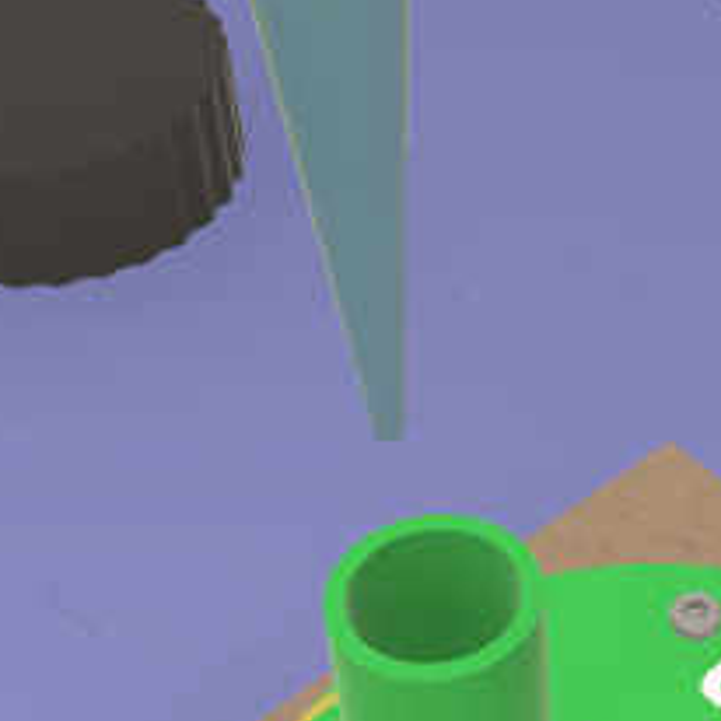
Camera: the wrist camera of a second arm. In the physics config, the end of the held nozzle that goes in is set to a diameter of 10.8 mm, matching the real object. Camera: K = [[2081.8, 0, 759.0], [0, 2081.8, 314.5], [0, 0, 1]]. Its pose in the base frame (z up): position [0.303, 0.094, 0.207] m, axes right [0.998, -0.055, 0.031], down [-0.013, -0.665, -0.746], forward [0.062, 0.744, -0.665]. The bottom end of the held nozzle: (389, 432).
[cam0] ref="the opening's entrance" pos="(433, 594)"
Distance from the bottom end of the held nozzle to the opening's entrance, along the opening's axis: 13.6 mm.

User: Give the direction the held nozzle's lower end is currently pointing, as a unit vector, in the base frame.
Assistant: [0.03, -0.10, -0.99]

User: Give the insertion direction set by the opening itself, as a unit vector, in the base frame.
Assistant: [0.00, 0.00, -1.00]

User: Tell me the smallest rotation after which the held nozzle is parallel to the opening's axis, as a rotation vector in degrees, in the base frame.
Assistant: [6, 2, 0]

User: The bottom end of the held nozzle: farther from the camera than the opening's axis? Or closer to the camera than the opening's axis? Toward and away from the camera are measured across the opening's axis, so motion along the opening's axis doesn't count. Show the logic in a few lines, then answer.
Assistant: Lower end at (389, 432), opening at (433, 594)
Gap along the axis ≈ 13.6 mm
Pushed straight in, it lands at (405, 562)
Its miss has a component of 35.6 px farther from the camera
Scale that way ≈ 10.28 px/mm
Offset = 35.6 / 10.28 = 3.5 mm
=> Farther

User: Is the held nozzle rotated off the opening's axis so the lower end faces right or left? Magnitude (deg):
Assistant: Right, 1 degree

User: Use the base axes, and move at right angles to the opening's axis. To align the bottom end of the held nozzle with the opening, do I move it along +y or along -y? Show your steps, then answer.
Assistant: Move right ≈ 1.8 mm, along [0.99, 0.15, 0.00]
Move farther from the camera ≈ -3.5 mm, along [-0.15, 0.99, 0.00]
y: 1.8 × 0.15 + -3.5 × 0.99 = -3.2 mm
=> -y

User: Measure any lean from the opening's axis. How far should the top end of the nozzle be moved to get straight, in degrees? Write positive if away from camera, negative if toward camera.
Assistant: -6°

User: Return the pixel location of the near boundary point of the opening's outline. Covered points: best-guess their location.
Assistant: (442, 662)

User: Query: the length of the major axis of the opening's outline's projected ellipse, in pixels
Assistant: 177 px

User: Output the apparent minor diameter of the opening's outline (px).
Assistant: 132 px

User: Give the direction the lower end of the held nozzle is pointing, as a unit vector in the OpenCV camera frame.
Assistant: [0.00, 0.81, 0.59]

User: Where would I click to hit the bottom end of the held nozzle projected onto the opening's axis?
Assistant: (419, 464)
